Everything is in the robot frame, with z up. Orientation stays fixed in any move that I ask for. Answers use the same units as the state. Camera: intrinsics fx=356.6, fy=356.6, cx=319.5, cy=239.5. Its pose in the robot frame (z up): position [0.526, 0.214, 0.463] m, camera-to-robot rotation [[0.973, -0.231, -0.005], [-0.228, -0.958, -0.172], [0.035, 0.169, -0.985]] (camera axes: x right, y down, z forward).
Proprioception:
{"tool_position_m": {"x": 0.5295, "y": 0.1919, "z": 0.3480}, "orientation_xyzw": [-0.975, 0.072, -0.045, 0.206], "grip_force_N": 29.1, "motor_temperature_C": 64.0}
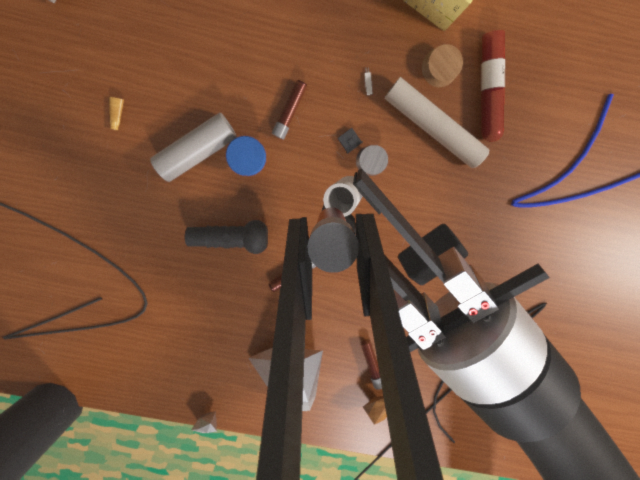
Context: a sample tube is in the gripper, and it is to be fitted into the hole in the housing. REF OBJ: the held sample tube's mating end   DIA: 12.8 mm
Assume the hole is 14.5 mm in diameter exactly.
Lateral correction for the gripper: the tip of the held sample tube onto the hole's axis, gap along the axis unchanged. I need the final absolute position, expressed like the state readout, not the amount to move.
{"x": 0.5313, "y": 0.1974, "z": 0.3488}
